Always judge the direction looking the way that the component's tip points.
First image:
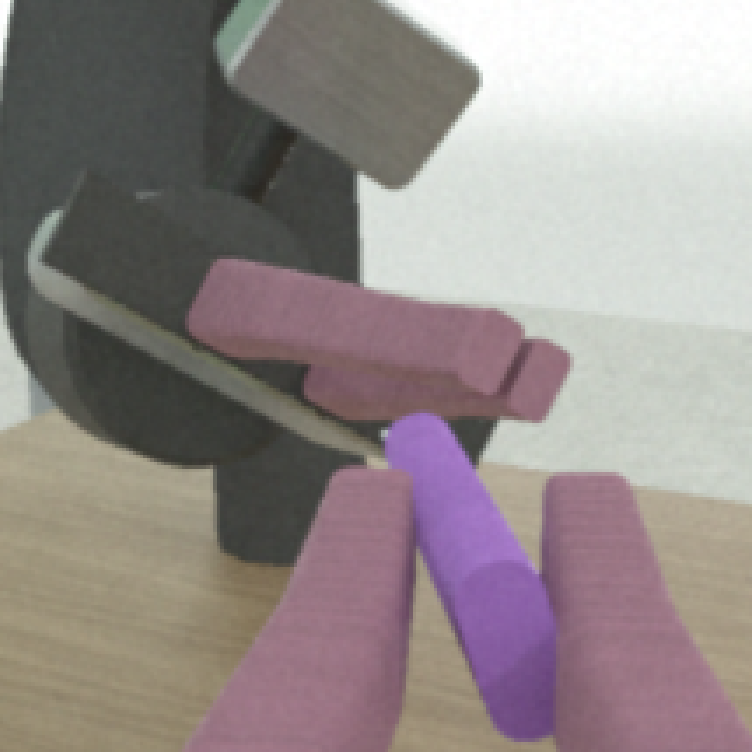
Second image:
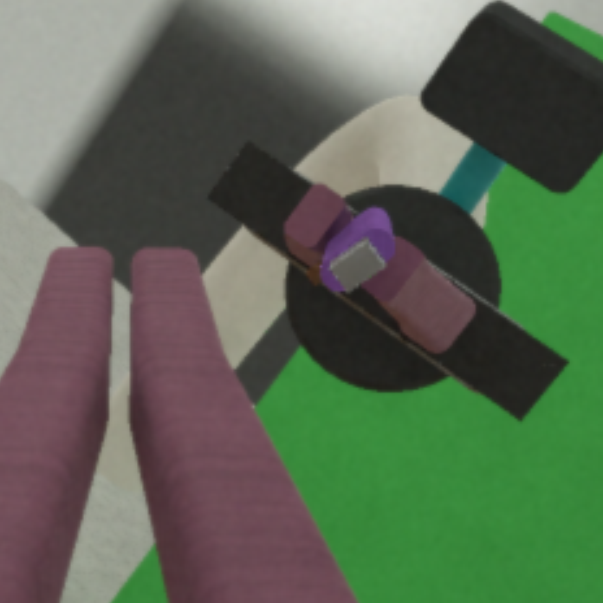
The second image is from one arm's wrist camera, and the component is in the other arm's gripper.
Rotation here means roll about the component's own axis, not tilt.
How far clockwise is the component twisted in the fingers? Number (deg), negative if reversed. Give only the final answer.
-18
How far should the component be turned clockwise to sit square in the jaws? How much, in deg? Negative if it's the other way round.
18
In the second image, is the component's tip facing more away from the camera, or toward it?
Toward
